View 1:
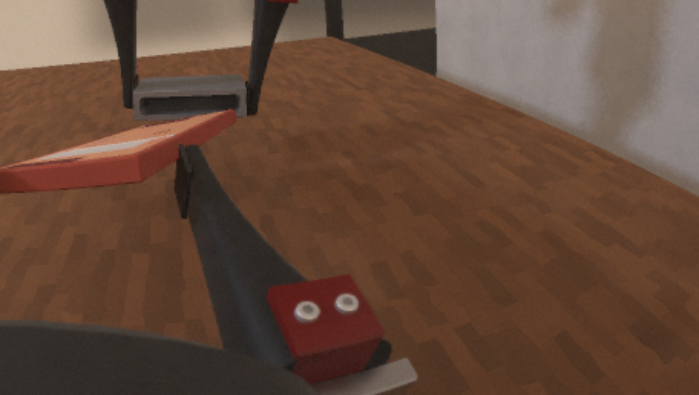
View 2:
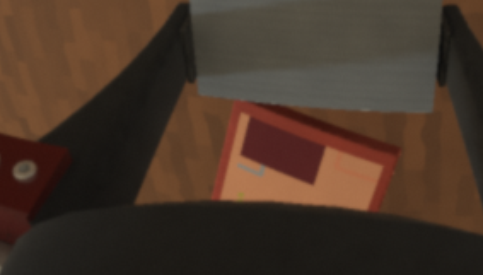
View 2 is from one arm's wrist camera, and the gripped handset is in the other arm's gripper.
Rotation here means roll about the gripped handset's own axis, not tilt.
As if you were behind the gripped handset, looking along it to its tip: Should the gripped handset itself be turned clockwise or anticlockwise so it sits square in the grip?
Clockwise
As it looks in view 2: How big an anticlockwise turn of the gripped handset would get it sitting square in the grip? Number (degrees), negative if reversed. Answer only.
12
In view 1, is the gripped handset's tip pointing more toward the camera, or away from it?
Away
